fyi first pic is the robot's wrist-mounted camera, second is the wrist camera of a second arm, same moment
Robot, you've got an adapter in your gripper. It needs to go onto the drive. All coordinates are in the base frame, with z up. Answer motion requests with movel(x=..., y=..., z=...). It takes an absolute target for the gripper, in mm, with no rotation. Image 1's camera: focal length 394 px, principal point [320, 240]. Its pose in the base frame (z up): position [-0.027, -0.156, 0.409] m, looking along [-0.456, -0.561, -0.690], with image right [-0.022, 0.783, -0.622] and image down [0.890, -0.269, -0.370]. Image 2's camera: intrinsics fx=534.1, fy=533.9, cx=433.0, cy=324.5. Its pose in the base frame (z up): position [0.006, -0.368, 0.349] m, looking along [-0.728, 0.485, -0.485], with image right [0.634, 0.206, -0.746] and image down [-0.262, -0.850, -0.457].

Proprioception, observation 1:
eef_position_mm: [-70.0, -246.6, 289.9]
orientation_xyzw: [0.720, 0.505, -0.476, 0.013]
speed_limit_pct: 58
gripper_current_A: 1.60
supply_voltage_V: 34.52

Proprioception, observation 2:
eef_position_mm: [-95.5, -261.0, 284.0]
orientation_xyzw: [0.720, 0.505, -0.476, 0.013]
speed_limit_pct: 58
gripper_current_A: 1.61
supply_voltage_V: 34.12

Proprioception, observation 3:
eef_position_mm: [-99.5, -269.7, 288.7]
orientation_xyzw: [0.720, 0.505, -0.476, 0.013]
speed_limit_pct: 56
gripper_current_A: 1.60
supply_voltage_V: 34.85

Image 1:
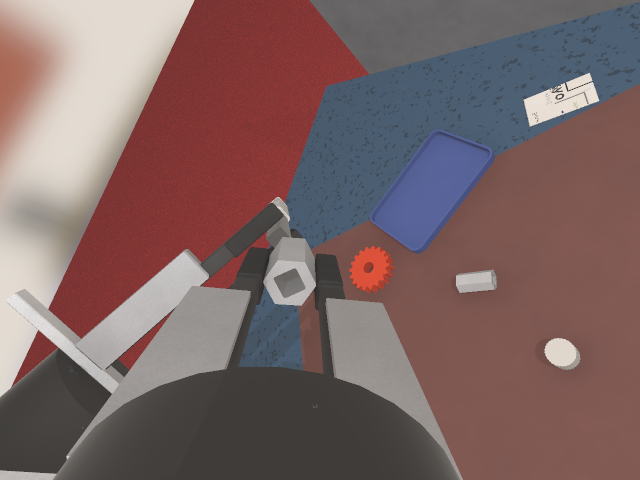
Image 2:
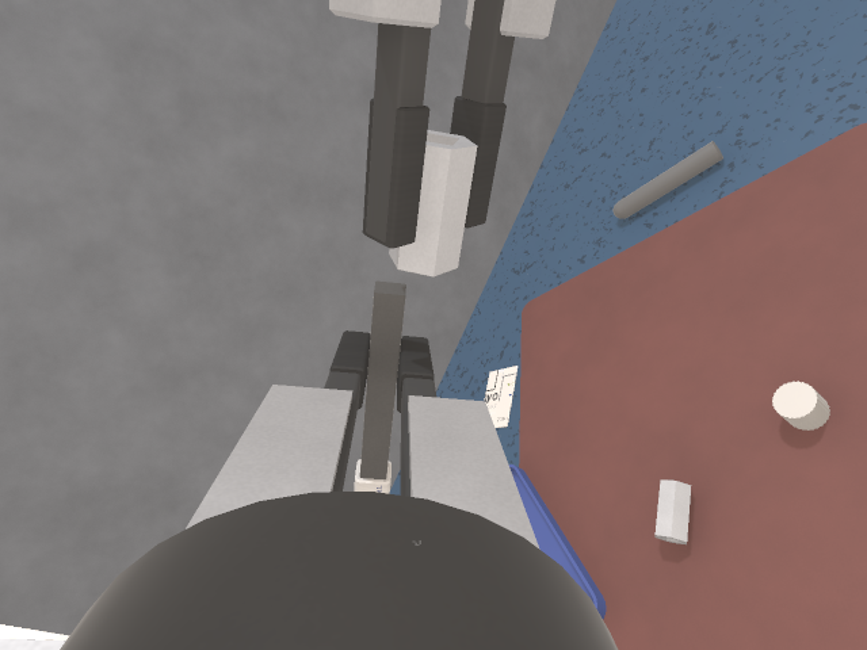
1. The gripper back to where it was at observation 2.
movel(x=-95.5, y=-261.0, z=284.0)
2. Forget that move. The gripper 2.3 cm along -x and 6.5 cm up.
movel(x=-122.5, y=-269.7, z=353.7)
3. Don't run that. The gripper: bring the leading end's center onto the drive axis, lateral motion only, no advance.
movel(x=-104.0, y=-271.8, z=296.2)
